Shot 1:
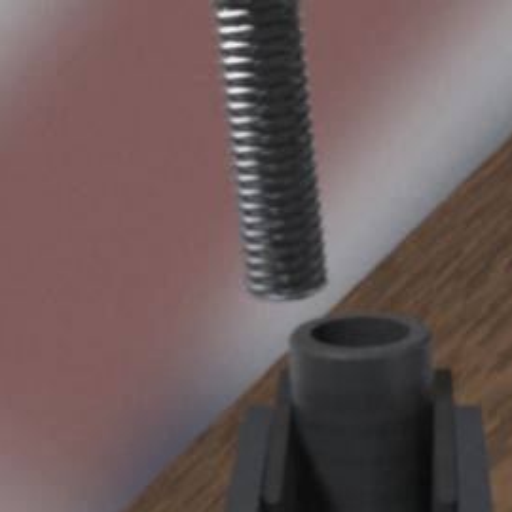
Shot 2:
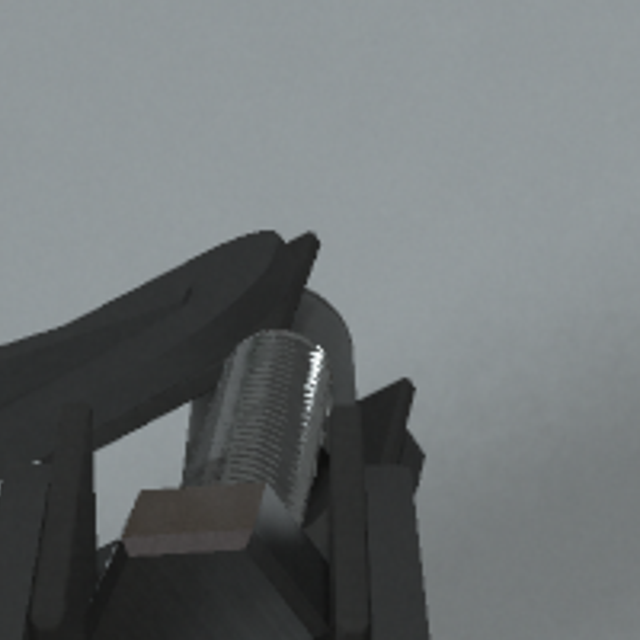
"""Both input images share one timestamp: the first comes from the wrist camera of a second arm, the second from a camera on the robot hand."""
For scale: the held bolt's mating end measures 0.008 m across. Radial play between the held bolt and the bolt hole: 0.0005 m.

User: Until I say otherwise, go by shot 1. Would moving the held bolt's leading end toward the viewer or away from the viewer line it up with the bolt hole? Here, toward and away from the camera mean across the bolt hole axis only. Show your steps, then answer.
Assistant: Shot 1: leading end at [286, 287], bolt hole at [360, 331]
Shot 2: leading end at [279, 380], bolt hole at [272, 479]
Let g be the gap along the axis, d the offset away from shot 1's camera, and s the offset to the right in shot 1
s ≈ -6.5 mm
In shot 1 it looks 4.3 mm out along the axis: 0.95 g + 0.31 d + 0.01 s = 4.3
In shot 2 it looks 0.3 mm across the axis (right is positive): 0.79 d + 0.61 s = 0.3
Solving: g = 2.8 mm, d = 5.4 mm
=> Toward
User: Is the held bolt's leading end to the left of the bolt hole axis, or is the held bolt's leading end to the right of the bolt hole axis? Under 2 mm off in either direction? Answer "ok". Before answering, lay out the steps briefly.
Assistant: Leading end at [286, 287], bolt hole at [360, 331]
Gap along the axis ≈ 2.8 mm
Pushed straight in, it lands at [288, 316]
Its miss has a component of 71.4 px to the left
Scale that way ≈ 10.91 px/mm
Offset = 71.4 / 10.91 = 6.5 mm
=> Left
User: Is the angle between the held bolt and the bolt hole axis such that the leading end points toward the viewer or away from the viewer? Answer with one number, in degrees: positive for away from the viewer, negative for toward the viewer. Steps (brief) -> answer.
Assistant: If it were straight, the held bolt would be seen about 74° from end-on
It's seen about 70° from end-on
Its tail end leans 74 - 70 = 4° toward the viewer, so its leading end points away from the viewer
=> 4
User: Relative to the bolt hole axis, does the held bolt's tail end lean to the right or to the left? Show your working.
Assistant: Leading end at [286, 287]
20 mm back along its center line: [263, 70]
If it were straight, that would be at [276, 66]
The difference has a component of 12.0 px to the left
At about 11.52 px/mm, that's 12.0 / 11.52 = 1.0 mm
Its tail end leans asin(1.0 / 20) = 3° that way, so its leading end points to the right
=> Left
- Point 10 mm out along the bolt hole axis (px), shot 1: [357, 222]
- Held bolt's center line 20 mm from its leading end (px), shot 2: [247, 485]
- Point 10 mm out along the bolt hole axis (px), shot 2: [270, 532]
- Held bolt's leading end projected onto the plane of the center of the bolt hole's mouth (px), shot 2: [279, 368]
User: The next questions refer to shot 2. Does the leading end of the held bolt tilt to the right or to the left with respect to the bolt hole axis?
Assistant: Right
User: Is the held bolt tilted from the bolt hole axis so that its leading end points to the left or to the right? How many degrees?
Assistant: Right, 5°
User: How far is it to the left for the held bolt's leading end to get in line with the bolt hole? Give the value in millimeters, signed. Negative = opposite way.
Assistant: 0.3
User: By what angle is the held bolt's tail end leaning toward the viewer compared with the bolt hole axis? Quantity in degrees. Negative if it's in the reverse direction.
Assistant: 0
